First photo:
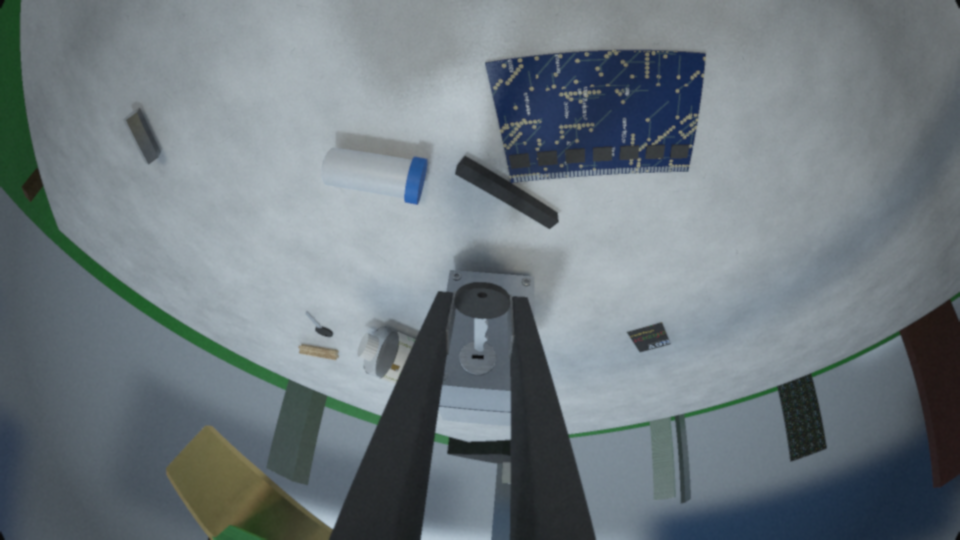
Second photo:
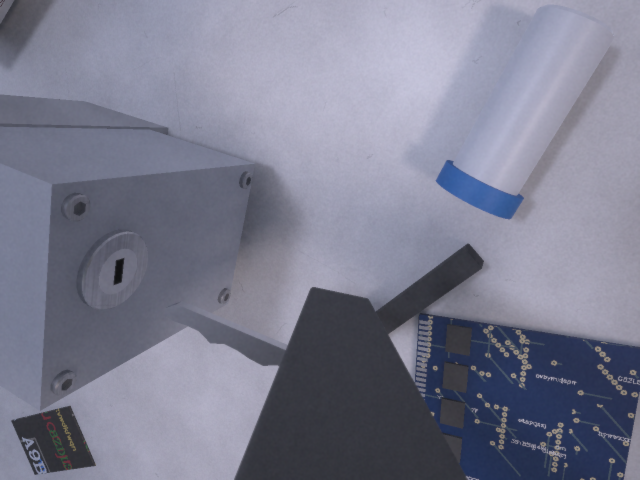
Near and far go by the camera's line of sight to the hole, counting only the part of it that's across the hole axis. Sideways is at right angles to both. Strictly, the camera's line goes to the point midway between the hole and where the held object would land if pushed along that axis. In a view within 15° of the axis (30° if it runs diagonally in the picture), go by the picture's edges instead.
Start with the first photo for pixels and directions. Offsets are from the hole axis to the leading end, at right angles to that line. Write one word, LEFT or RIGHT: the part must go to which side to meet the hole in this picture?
LEFT

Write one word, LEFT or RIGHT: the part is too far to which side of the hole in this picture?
RIGHT

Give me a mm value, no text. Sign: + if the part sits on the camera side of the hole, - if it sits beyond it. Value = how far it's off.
3.8

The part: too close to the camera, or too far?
Too close

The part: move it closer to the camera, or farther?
Farther

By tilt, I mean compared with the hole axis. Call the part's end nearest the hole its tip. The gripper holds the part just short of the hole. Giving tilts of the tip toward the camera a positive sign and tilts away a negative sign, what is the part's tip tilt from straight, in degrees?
+2°

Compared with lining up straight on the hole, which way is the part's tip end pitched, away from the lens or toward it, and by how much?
Toward the lens, 2°
